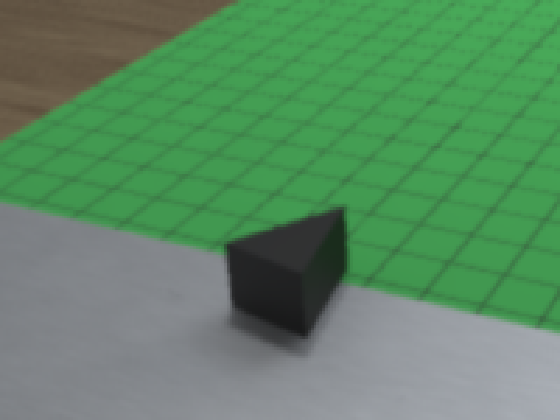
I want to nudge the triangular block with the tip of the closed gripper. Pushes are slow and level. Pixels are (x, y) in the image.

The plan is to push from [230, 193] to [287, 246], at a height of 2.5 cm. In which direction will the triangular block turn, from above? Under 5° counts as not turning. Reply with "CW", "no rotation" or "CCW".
no rotation
